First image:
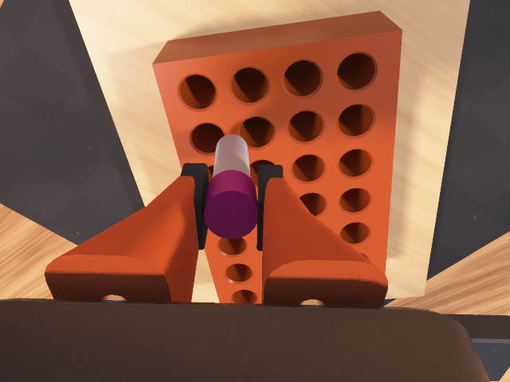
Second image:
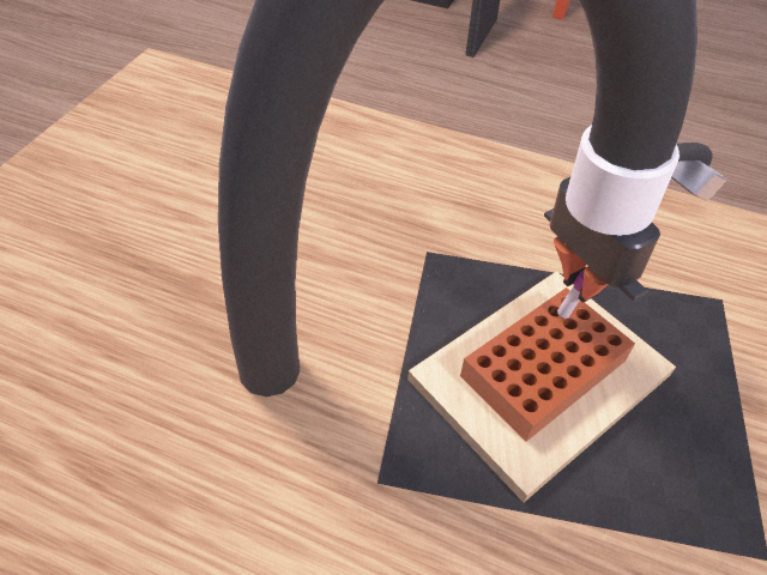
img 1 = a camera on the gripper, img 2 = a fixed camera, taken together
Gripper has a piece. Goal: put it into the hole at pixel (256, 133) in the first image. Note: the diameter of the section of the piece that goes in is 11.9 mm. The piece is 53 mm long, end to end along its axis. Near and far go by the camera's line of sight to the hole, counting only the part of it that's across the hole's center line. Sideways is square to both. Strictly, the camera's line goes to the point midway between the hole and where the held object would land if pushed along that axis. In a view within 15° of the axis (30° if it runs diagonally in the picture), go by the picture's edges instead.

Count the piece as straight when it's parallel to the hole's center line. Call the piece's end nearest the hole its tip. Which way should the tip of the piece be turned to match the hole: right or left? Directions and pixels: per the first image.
Right

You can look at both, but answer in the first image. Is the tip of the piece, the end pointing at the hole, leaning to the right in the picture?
No

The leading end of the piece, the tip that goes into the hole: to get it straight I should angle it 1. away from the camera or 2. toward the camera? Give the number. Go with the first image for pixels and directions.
2

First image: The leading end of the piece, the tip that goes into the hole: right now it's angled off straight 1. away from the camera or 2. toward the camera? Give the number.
1

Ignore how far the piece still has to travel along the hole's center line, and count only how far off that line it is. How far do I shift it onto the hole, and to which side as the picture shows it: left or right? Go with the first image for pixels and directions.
9 mm to the right

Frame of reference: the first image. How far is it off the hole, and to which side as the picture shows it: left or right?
9 mm to the left

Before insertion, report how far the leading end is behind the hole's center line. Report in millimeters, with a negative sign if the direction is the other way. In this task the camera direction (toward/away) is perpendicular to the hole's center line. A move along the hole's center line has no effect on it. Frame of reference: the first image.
+4
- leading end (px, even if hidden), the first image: (231,148)
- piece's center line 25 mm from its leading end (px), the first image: (231,174)
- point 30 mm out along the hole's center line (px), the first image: (255,175)
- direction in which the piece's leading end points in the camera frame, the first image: [-0.05, -0.42, 0.90]
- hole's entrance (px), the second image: (570,323)
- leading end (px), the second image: (563,313)
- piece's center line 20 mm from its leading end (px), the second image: (571,300)
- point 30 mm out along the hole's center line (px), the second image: (578,303)
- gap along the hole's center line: 7 mm
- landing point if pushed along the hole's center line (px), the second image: (561,318)
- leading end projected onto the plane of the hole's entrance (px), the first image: (232,140)

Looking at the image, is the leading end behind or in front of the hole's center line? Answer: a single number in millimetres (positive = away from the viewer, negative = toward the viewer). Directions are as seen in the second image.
+3

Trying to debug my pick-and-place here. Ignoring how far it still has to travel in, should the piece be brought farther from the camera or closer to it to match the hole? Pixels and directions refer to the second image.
Closer
